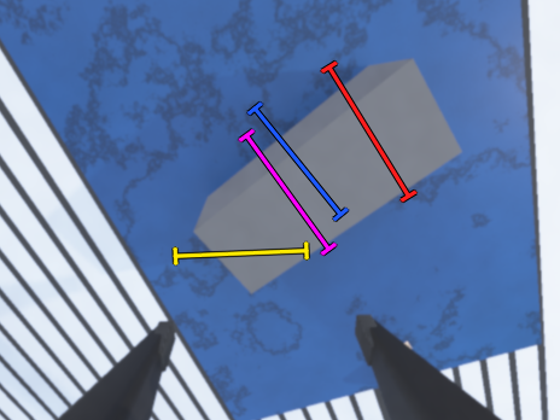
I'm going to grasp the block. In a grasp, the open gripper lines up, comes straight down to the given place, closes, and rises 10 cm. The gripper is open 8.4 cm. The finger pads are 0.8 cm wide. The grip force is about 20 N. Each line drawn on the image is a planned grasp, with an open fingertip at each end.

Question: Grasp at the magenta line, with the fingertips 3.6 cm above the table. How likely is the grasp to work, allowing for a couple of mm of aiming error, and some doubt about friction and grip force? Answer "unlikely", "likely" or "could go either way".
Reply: likely
